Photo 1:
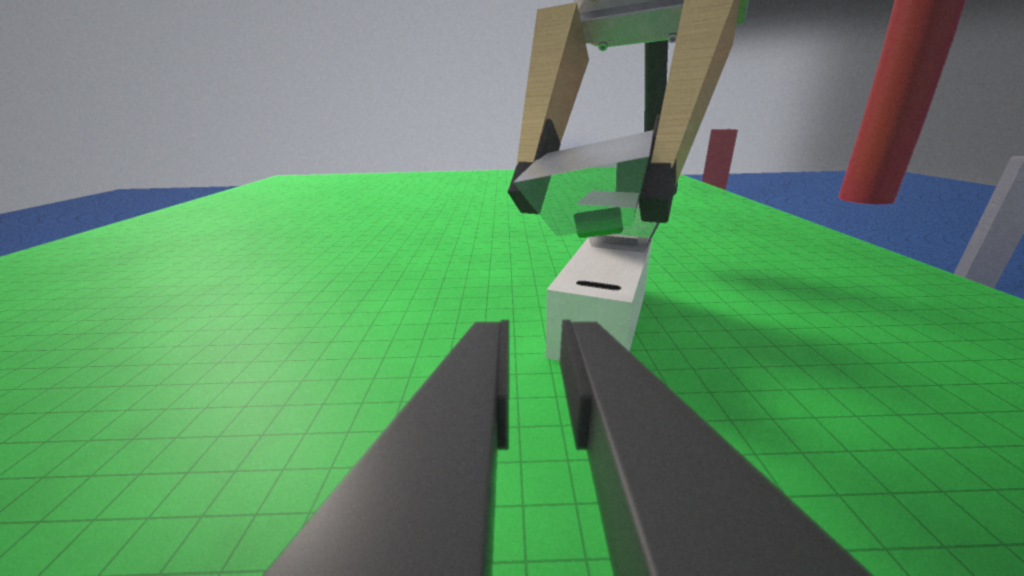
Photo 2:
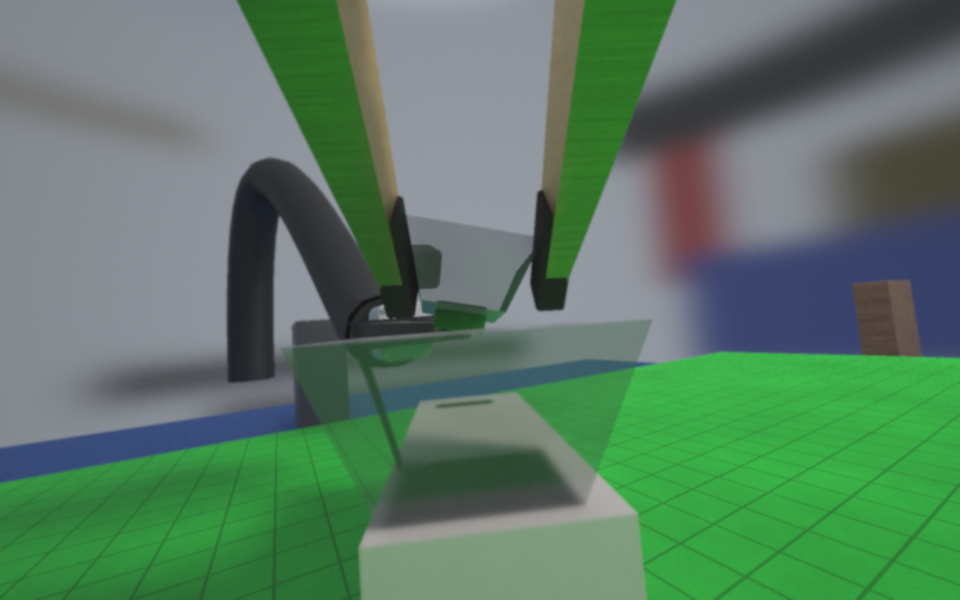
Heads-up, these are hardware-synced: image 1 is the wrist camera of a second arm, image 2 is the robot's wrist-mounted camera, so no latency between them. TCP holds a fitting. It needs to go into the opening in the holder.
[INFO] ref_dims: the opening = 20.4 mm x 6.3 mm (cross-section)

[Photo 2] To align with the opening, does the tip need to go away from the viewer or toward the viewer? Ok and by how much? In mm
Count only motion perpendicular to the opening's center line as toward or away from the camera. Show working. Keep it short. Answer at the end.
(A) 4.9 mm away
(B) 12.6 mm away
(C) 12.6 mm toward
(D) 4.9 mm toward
Photo 2: tip at (458, 330), opening at (464, 403)
Photo 1: tip at (600, 233), opening at (598, 285)
Let g be the gap along the axis, d the offset away from photo 2's camera, and s the offset to the right in photo 2
s ≈ -0.2 mm
In photo 2 it looks 25.7 mm out along the axis: 0.98 g + 0.2 d = 25.7
In photo 1 it looks 21.0 mm out along the axis: 0.91 g - 0.4 d + 0.08 s = 21.0
Solving: g = 25.2 mm, d = 4.9 mm
Final answer: D

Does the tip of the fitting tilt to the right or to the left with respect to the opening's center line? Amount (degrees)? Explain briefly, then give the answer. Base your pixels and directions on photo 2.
Tip at (458, 330)
30 mm back along its center line: (469, 252)
If it were straight, that would be at (452, 248)
The difference has a component of 16.0 px to the right
At about 2.68 px/mm, that's 16.0 / 2.68 = 6.0 mm
Its back end leans asin(6.0 / 30) = 12° that way, so its tip points to the left
Final answer: 12° left

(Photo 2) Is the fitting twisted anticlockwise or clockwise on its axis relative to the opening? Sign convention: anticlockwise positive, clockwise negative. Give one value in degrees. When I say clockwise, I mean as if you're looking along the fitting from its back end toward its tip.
3

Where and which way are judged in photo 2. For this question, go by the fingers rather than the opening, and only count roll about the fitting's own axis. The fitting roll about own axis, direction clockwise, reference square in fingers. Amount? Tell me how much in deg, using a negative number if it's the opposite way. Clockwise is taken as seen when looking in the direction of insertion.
-8

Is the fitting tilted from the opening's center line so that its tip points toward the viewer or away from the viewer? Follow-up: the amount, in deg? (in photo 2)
9° toward

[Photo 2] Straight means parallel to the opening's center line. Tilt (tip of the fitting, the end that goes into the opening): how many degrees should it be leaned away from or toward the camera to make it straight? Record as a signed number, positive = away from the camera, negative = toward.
9°

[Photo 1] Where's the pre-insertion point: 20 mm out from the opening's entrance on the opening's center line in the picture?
(601, 242)

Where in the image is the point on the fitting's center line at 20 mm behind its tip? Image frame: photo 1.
(591, 186)

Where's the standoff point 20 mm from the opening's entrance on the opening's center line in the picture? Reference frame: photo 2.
(460, 345)

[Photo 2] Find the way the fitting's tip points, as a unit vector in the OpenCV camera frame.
[-0.12, 0.97, -0.23]

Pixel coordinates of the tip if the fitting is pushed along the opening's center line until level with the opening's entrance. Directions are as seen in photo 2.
(463, 401)

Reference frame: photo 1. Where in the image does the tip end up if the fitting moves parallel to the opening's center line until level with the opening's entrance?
(596, 289)

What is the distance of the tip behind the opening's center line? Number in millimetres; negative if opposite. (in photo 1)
-5.0
